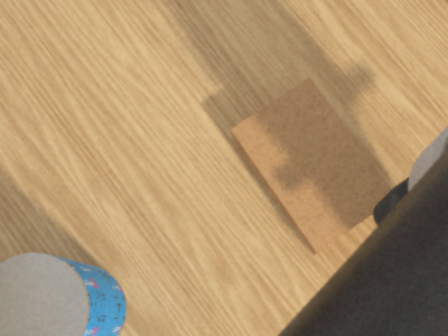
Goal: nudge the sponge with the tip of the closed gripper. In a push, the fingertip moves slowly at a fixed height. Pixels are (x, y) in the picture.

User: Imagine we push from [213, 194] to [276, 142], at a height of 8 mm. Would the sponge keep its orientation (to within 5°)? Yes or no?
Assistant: No
